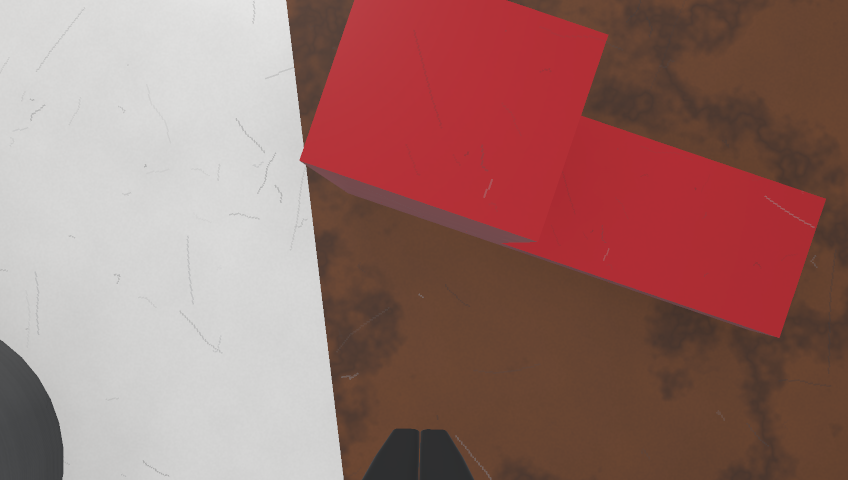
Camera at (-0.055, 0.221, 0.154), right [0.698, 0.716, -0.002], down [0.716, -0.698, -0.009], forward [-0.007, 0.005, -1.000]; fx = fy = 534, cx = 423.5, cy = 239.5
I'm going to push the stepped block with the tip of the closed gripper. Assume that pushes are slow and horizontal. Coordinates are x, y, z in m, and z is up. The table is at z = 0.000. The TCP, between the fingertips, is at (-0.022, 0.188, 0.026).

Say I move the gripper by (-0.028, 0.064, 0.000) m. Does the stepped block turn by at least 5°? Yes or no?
Yes
